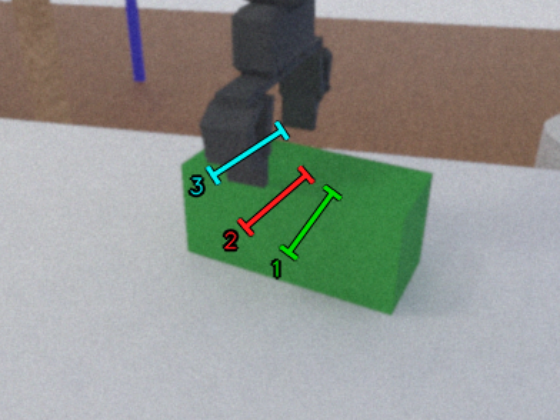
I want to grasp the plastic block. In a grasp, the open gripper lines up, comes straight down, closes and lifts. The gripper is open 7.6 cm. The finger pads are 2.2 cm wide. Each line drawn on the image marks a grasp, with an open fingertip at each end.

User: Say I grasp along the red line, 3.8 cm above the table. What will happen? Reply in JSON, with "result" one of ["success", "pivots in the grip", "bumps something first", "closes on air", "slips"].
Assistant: {"result": "success"}
